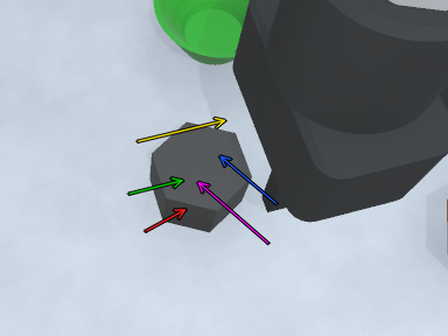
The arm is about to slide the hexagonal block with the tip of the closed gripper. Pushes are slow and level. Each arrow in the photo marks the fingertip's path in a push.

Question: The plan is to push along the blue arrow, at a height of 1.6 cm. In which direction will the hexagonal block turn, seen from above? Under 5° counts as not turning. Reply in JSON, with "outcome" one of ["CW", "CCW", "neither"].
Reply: {"outcome": "CCW"}
